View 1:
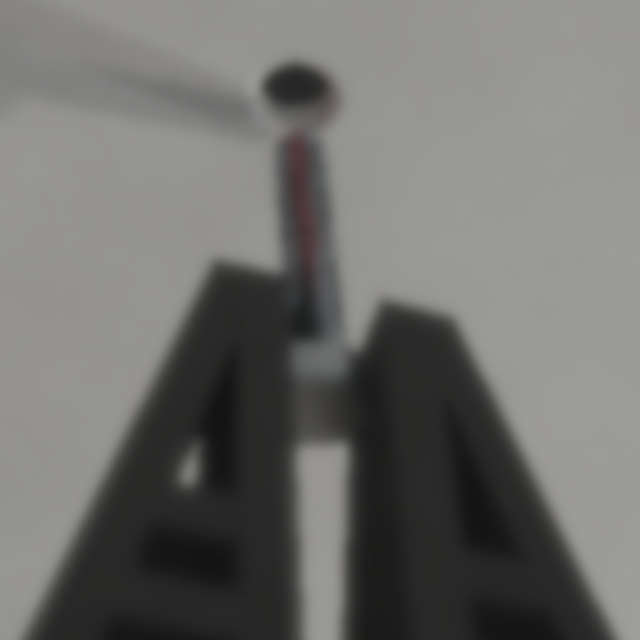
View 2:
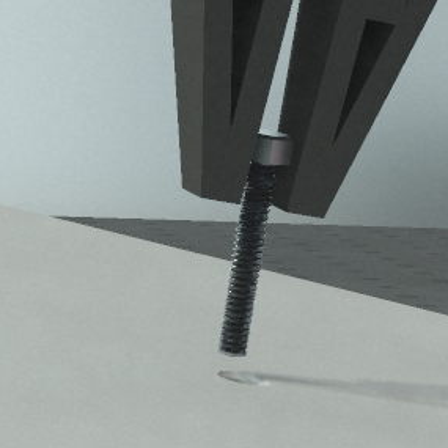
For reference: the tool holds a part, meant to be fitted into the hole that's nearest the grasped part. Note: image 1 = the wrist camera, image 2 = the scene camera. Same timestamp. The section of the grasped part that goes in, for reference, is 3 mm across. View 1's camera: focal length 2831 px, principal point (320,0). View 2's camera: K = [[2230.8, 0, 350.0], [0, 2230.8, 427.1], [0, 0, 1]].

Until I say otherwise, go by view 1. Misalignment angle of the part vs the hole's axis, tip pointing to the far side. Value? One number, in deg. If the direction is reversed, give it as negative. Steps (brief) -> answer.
If it were straight, the part would be seen about 36° from end-on
It's seen about 37° from end-on
Its rear end leans 37 - 36 = 1° to the far side, so its tip points to the near side
So: -1
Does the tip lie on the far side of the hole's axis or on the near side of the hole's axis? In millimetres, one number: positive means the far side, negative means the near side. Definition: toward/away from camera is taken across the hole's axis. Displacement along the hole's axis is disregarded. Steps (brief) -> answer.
View 1: tip at (300,150), hole at (294,99)
View 2: tip at (231,353), hole at (244,378)
Let g be the gap along the axis, d the offset away from view 1's camera, and s the offset to the right in view 1
s ≈ 0.3 mm
In view 1 it looks 2.8 mm out along the axis: 0.58 g + 0.82 d = 2.8
In view 2 it looks 2.1 mm out along the axis: 0.98 g + 0.14 d - 0.13 s = 2.1
Solving: g = 1.9 mm, d = 2.1 mm
So: 2.1
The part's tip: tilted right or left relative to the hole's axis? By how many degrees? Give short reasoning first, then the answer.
Tip at (300,150)
20 mm back along its center line: (320,396)
If it were straight, that would be at (303,394)
The difference has a component of 17.0 px right
At about 20.6 px/mm, that's 17.0 / 20.6 = 0.8 mm
Its rear end leans asin(0.8 / 20) = 2° that way, so its tip points left
So: 2° left
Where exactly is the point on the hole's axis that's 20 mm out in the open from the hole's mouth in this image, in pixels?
(297,335)
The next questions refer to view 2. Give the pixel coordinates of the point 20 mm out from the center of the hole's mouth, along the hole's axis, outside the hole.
(286,171)
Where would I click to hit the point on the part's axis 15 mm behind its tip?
(256,198)
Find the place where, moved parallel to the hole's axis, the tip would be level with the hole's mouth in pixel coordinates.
(227,372)
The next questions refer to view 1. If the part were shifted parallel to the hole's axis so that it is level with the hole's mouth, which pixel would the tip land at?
(299,130)
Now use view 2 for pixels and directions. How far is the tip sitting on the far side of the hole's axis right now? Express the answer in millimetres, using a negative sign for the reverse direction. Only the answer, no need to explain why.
1.4
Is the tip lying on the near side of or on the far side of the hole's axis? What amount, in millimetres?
1.4 mm to the far side
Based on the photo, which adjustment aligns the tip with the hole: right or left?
right
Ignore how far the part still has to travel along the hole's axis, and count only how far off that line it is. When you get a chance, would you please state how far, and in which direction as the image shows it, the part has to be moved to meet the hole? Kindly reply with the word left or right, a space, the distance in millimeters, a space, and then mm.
right 1.6 mm
